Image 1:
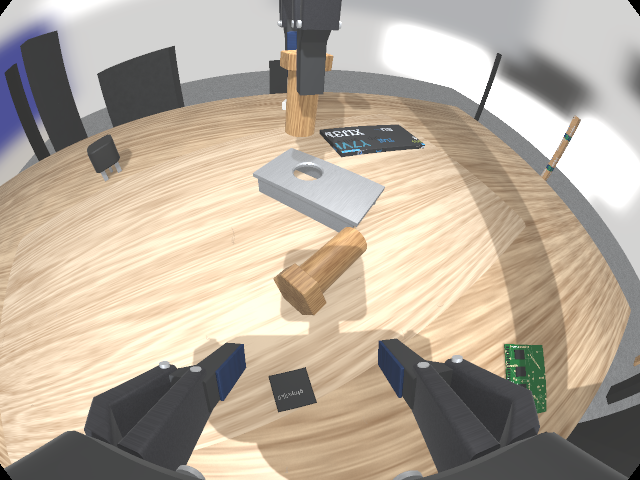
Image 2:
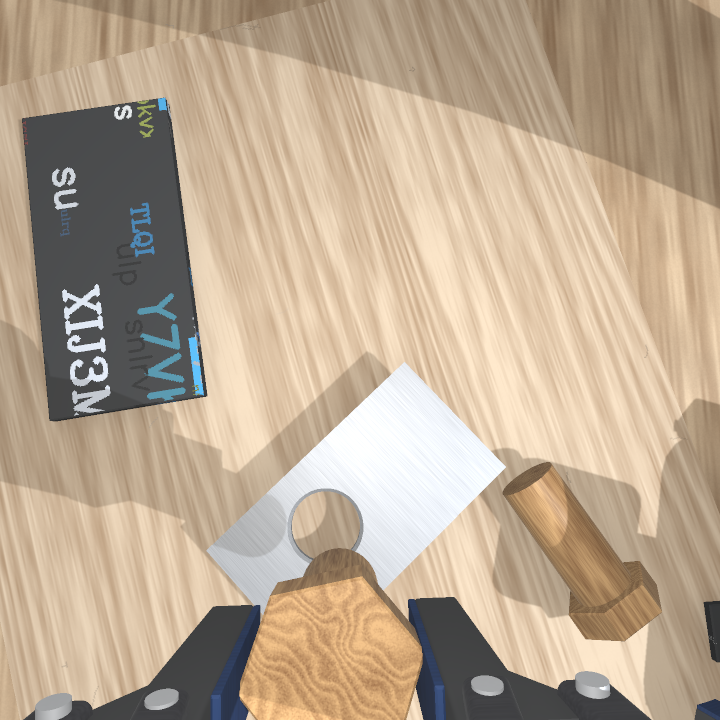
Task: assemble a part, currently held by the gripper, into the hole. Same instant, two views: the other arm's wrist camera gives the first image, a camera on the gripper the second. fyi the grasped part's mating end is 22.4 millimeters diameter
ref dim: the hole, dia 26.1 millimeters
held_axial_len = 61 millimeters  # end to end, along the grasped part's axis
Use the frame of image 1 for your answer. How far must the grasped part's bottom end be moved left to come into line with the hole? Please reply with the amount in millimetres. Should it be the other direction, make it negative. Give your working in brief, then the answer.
Tip at (299, 130), hole at (307, 170)
Gap along the axis ≈ 43.4 mm
Pushed straight in, it lands at (298, 175)
Its miss has a component of 9.2 px left
Scale that way ≈ 1.14 px/mm
Offset = 9.2 / 1.14 = 8.1 mm
=> -8.1
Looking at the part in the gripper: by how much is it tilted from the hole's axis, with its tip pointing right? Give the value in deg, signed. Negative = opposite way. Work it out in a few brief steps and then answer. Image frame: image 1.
Tip at (299, 130)
20 mm back along its center line: (301, 106)
If it were straight, that would be at (300, 106)
The difference has a component of 1.2 px right
At about 1.4 px/mm, that's 1.2 / 1.4 = 0.9 mm
Its back end leans asin(0.9 / 20) = 3° that way, so its tip points left
=> -3
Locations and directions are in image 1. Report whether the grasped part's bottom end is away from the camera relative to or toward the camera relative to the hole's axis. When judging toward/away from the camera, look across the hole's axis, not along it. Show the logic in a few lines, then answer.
Tip at (299, 130), hole at (307, 170)
Gap along the axis ≈ 43.4 mm
Pushed straight in, it lands at (298, 175)
Its miss has a component of 5.3 px toward the camera
Scale that way ≈ 0.65 px/mm
Offset = 5.3 / 0.65 = 8.2 mm
=> Toward
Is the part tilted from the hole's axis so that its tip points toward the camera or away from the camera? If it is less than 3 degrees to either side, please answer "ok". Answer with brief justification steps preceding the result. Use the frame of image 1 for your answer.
If it were straight, the part would be seen about 65° from end-on
It's seen about 65° from end-on
Its back end leans 65 - 65 = 0°
=> ok
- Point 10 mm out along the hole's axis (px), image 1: (308, 161)
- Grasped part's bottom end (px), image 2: (339, 588)
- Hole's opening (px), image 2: (325, 527)
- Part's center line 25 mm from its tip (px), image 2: (337, 614)
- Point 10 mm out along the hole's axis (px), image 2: (324, 532)
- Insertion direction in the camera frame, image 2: [-0.01, 0.13, 0.99]
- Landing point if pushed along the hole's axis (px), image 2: (341, 553)
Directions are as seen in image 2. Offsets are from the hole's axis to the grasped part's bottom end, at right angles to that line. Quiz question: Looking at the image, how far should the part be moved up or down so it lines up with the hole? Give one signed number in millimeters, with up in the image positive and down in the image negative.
+9.5 mm
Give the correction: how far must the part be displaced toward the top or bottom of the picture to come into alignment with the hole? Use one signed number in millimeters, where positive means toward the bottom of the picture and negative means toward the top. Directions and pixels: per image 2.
-9.5 mm
